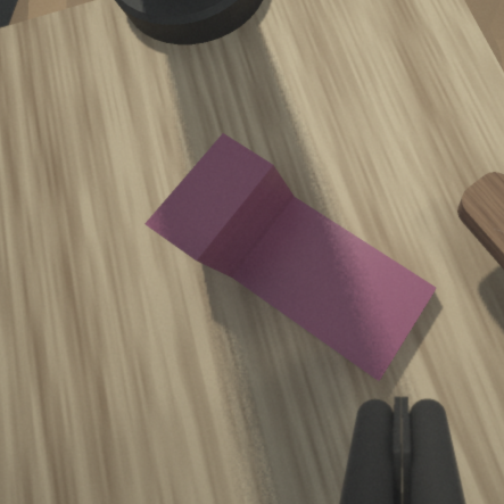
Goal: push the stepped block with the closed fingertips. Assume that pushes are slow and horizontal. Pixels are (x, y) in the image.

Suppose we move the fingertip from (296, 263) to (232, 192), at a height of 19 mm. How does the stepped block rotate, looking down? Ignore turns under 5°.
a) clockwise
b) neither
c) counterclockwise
b
